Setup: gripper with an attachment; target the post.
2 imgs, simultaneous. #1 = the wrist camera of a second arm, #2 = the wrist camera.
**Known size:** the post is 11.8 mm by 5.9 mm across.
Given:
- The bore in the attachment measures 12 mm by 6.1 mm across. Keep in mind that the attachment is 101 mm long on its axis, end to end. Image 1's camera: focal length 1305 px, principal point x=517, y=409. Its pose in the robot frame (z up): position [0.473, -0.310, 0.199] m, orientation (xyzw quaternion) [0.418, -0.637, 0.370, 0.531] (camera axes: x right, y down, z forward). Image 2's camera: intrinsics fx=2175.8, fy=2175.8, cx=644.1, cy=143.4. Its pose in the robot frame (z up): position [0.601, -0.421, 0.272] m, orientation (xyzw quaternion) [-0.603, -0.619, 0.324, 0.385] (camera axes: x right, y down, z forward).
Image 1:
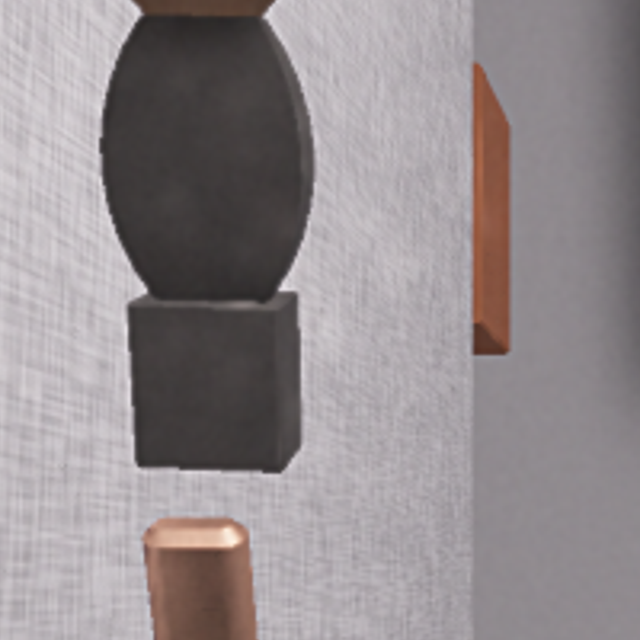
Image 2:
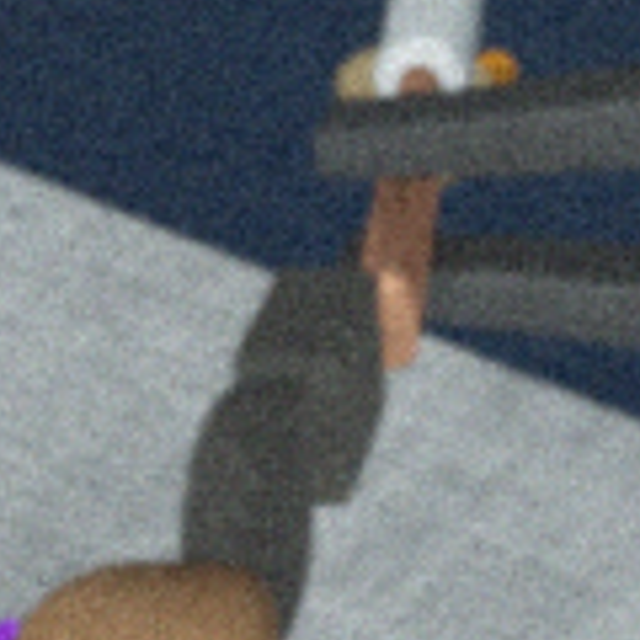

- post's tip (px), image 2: x=386, y=329
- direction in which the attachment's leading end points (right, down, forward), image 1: [-0.02, 0.96, 0.27]
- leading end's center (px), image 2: x=333, y=339
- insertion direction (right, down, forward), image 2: [-0.03, -0.42, 0.91]
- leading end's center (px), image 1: x=221, y=456
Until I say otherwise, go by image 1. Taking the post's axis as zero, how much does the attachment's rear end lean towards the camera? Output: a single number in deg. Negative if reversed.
-6
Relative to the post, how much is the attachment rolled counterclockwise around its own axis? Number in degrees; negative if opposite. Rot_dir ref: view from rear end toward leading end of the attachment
-3
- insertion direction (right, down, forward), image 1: [0.00, 0.93, 0.38]
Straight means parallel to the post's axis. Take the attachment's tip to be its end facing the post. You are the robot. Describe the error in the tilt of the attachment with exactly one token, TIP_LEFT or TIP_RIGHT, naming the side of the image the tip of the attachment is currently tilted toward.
TIP_LEFT
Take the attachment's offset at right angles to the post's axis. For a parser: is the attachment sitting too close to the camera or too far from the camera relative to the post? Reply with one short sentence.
It is too far from the camera.
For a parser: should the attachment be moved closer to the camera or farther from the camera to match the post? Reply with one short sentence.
It should be moved closer to the camera.
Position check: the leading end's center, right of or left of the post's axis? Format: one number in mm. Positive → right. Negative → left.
4
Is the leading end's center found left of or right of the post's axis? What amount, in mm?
right, 4 mm
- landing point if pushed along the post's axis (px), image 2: x=338, y=311
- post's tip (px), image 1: x=194, y=523
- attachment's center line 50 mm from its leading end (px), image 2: x=198, y=636
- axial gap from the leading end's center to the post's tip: 6 mm
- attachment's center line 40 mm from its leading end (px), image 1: x=206, y=91
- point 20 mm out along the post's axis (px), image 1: x=176, y=353
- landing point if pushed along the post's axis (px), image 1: x=225, y=503
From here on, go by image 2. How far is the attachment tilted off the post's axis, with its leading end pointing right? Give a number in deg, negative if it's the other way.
7
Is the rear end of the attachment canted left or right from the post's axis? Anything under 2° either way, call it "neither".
left
